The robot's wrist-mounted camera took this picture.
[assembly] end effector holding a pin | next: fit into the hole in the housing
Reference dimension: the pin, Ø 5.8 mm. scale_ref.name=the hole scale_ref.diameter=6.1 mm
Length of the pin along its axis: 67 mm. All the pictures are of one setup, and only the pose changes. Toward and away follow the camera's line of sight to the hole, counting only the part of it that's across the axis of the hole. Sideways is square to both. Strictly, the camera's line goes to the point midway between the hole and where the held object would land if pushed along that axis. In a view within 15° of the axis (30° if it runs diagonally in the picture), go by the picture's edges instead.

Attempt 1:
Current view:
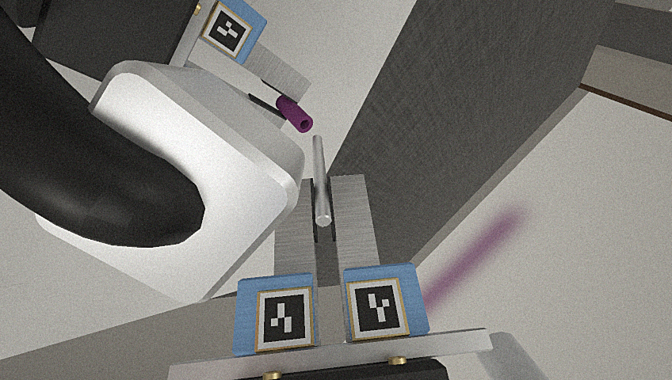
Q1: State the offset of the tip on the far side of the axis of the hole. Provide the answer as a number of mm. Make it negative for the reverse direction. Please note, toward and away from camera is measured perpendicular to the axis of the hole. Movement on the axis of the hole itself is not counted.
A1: 1.6
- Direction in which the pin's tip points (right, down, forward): [-0.09, -0.60, 0.79]

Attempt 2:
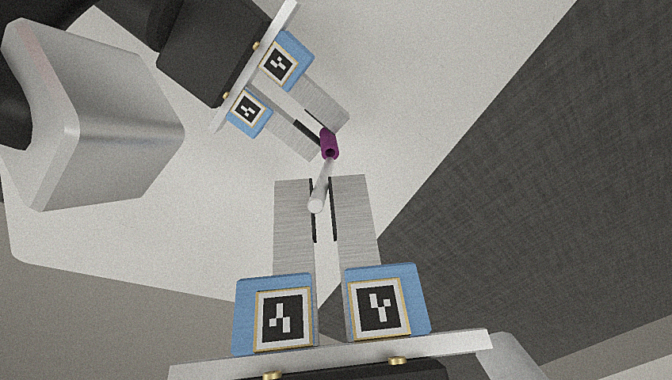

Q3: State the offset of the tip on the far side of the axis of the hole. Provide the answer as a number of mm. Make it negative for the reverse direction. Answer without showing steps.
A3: 1.7

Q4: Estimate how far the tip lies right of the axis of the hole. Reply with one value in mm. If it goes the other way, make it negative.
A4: -1.1
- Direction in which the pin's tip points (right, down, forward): [0.05, -0.33, 0.94]

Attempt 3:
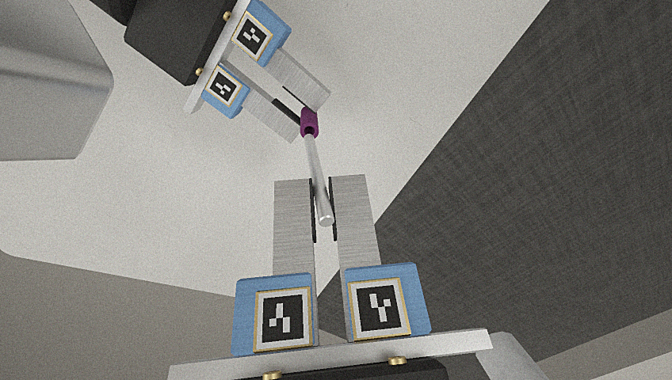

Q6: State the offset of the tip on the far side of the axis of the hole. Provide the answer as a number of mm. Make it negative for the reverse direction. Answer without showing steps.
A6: 1.2

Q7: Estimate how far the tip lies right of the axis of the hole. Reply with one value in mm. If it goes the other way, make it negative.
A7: -0.5
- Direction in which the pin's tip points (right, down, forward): [-0.18, -0.61, 0.77]

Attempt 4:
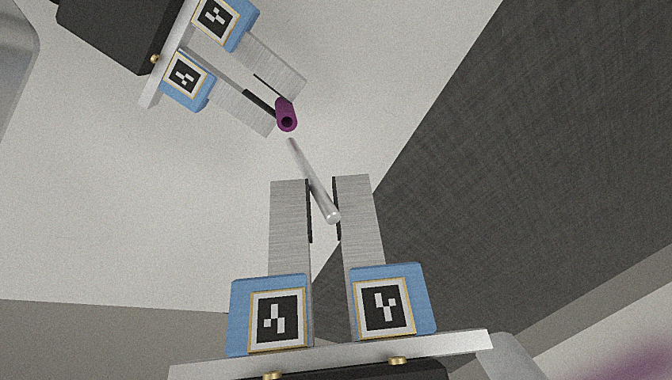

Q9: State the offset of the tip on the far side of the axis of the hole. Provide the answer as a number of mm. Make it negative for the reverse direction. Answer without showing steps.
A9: 11.1
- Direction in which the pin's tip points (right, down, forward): [-0.37, -0.56, 0.74]

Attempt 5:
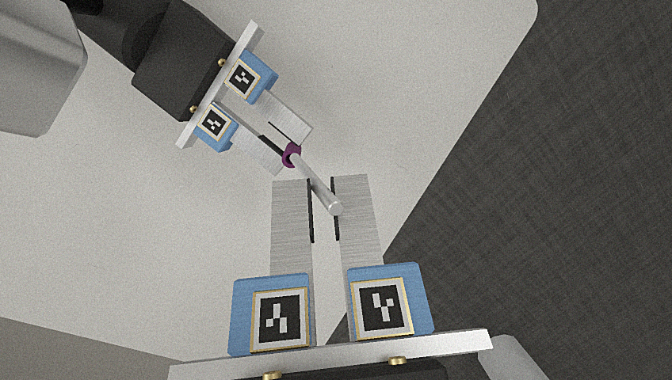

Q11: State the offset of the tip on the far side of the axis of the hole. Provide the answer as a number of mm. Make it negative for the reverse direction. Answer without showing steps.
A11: -3.6

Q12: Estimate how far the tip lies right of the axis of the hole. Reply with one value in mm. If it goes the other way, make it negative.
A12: 1.8
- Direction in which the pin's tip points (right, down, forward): [-0.36, -0.38, 0.85]

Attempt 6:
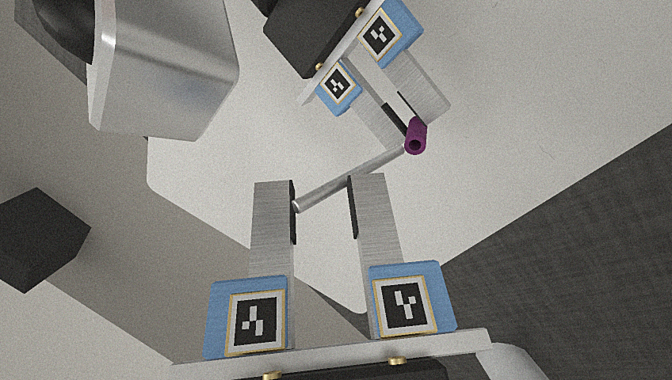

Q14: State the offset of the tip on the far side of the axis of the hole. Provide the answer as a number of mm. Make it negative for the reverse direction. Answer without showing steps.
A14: 2.4

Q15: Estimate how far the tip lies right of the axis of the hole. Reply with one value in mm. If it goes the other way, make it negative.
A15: -6.7
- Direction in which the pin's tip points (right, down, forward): [0.74, -0.42, 0.53]
